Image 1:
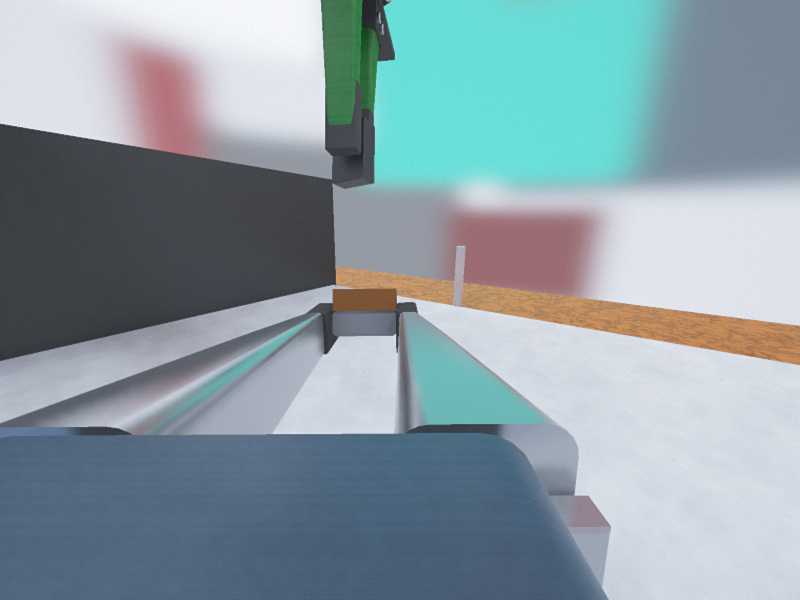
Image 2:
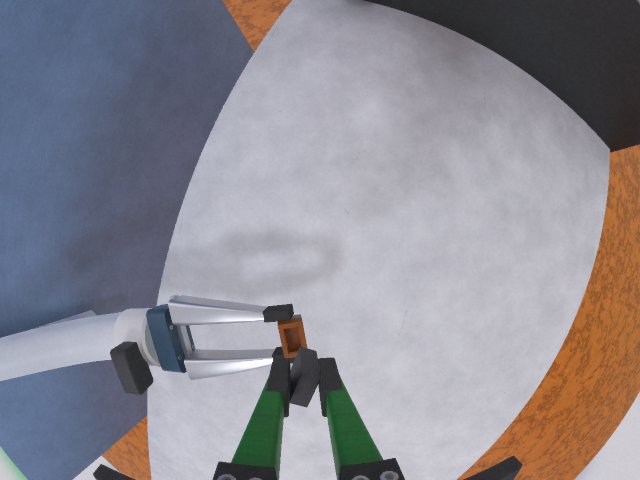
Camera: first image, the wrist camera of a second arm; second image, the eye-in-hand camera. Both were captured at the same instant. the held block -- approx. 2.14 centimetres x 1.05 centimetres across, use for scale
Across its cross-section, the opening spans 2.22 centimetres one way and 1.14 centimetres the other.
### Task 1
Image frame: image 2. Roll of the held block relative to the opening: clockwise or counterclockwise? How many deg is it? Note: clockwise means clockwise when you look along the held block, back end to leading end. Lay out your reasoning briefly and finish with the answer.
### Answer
Across its leading end, its midline runs from (295, 360) to (309, 364)
Matched to the opening, that would run from (294, 363) to (310, 361)
So it's rolled about 29° clockwise
So: clockwise, 29 deg
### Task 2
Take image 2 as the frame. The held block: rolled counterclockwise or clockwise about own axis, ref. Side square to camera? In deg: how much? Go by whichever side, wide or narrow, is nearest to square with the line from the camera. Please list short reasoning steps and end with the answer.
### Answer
Across its leading end, its midline runs from (295, 360) to (309, 364)
Square to the camera, that would run from (294, 362) to (310, 362)
So it's rolled about 22° clockwise
So: clockwise, 22 deg
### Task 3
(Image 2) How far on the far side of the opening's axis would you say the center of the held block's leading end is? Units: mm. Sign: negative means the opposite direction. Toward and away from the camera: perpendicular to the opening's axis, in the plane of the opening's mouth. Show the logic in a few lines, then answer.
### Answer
Image 2: leading end at (302, 362), opening at (293, 340)
Image 1: leading end at (353, 183), opening at (366, 289)
Let g be the gap along the axis, d the offset away from image 2's camera, and s the offset to the right in image 2
s ≈ 4.1 mm
In image 2 it looks 14.6 mm out along the axis: 0.37 g + 0.93 d - 0.02 s = 14.6
In image 1 it looks 59.2 mm out along the axis: 1.0 g + 0.01 d - 0.05 s = 59.2
Solving: g = 59.5 mm, d = -7.9 mm
So: -7.9
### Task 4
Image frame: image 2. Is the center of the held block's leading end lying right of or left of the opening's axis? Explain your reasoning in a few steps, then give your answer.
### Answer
Leading end at (302, 362), opening at (293, 340)
Gap along the axis ≈ 59.5 mm
Pushed straight in, it lands at (296, 331)
Its miss has a component of 4.8 px right
Scale that way ≈ 1.18 px/mm
Offset = 4.8 / 1.18 = 4.1 mm
So: right
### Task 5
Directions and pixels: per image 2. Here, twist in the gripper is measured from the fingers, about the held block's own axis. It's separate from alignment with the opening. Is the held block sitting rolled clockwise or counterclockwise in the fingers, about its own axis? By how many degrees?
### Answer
clockwise, 20 deg
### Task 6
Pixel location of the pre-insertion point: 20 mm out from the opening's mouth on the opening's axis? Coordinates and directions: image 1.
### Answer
(366, 252)
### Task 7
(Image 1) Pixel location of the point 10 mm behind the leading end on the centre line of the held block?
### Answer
(353, 165)
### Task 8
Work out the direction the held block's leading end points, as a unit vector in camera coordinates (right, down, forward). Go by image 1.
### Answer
[-0.02, 1.00, 0.03]
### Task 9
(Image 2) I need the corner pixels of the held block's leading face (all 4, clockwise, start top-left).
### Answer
(300, 346), (315, 351), (304, 377), (290, 373)
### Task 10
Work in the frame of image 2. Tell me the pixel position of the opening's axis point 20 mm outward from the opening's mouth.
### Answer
(294, 349)
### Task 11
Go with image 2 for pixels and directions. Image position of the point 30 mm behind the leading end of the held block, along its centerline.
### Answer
(304, 389)
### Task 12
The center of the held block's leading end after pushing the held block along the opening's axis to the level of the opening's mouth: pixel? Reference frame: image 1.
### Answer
(353, 290)
